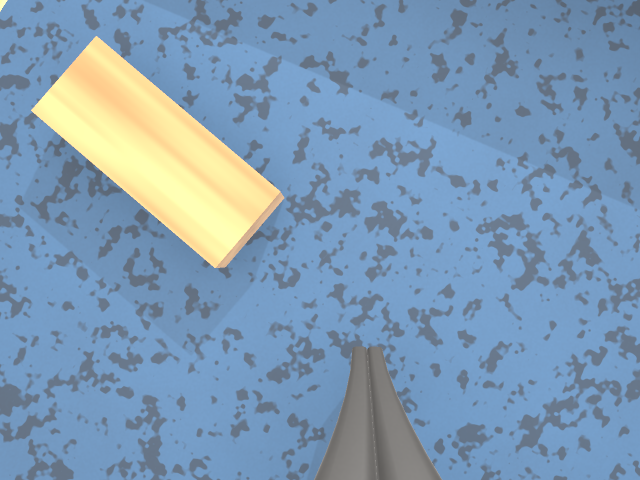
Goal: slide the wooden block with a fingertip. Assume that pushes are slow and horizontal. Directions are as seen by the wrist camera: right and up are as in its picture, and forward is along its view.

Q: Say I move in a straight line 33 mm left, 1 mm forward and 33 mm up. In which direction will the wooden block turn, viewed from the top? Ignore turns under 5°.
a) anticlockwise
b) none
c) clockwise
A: b

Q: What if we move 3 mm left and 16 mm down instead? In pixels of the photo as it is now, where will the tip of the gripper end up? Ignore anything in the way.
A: (352, 430)

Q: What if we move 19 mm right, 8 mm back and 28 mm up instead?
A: (459, 240)
